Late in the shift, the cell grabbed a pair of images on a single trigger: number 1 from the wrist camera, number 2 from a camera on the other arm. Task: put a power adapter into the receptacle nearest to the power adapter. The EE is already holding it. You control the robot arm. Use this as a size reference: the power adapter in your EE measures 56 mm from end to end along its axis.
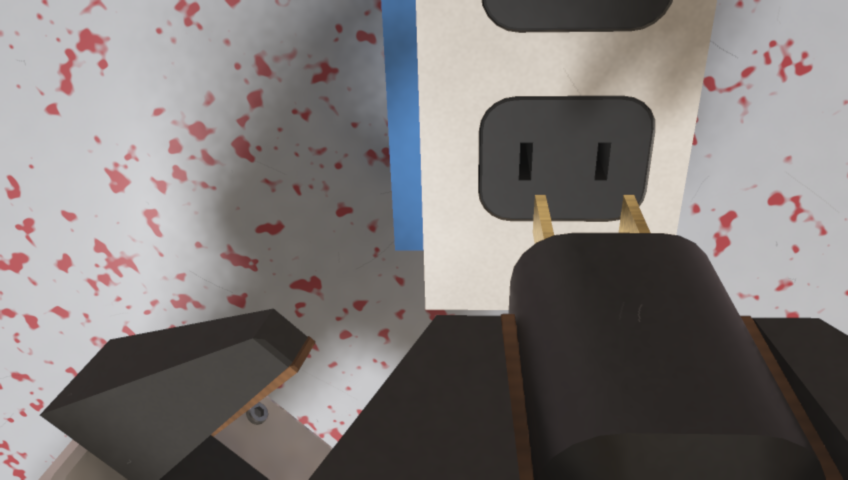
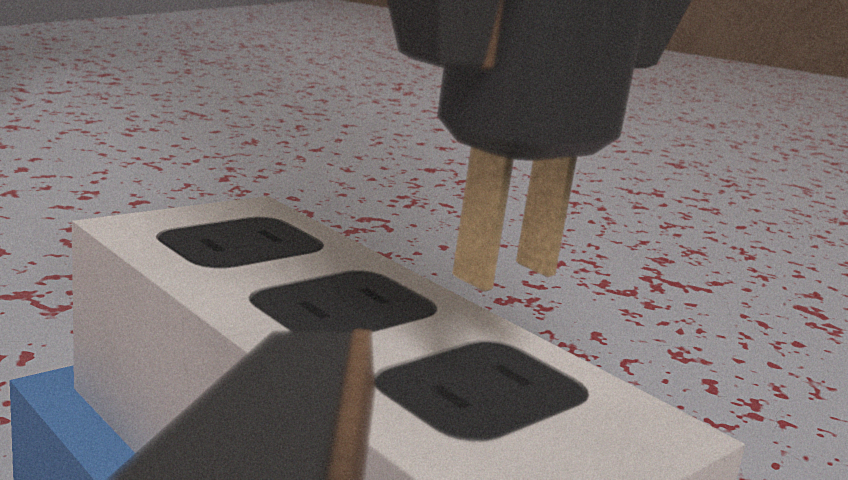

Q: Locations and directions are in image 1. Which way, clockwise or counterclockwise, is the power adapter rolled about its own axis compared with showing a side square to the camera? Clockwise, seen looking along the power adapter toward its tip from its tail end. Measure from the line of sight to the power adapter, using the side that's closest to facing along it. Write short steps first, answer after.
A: Across its tip, its midline runs from x=533, y=212 to x=630, y=213
Square to the camera, that would run from x=535, y=226 to x=629, y=198
So it's rolled about 20° clockwise
=> Clockwise
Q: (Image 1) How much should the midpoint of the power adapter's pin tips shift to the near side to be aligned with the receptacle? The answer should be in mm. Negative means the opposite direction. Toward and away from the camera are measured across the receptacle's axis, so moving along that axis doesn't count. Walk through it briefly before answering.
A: Image 1: tip at x=582, y=212, receptacle at x=564, y=161
Image 2: tip at x=504, y=276, receptacle at x=482, y=385
Let g be the gap along the axis, d the offset away from image 1's camera, and s the offset to the right in image 1
s ≈ 0.7 mm
In image 1 it looks 7.9 mm out along the axis: 0.44 g + 0.9 d - 0.01 s = 7.9
In image 2 it looks 15.2 mm out along the axis: 0.89 g - 0.19 d + 0.42 s = 15.2
Solving: g = 16.9 mm, d = 0.5 mm
=> 0.5
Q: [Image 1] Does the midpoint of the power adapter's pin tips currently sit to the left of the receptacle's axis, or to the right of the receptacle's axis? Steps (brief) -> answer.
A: Tip at x=582, y=212, receptacle at x=564, y=161
Gap along the axis ≈ 16.9 mm
Pushed straight in, it lands at x=568, y=163
Its miss has a component of 4.1 px right
Scale that way ≈ 6.13 px/mm
Offset = 4.1 / 6.13 = 0.7 mm
=> Right
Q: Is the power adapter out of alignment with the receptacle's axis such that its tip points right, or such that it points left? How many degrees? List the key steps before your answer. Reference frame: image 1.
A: Tip at x=582, y=212
30 mm back along its center line: x=621, y=342
If it were straight, that would be at x=616, y=342
The difference has a component of 4.5 px right
At about 9.12 px/mm, that's 4.5 / 9.12 = 0.5 mm
Its tail end leans asin(0.5 / 30) = 1° that way, so its tip points left
=> Left, 1°
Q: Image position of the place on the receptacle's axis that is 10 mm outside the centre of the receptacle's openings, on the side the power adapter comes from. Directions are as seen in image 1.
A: x=571, y=189
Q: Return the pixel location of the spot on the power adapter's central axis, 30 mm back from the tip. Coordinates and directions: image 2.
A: x=540, y=60
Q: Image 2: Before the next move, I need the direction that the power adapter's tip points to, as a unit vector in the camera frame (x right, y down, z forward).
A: [-0.13, 0.94, 0.32]
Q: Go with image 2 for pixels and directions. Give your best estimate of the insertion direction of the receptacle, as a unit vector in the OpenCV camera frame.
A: [-0.11, 0.94, 0.33]
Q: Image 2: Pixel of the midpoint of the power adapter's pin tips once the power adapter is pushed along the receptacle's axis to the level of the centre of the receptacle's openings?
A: x=487, y=385
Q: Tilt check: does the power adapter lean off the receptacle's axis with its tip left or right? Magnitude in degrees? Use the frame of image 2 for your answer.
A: Left, 1°
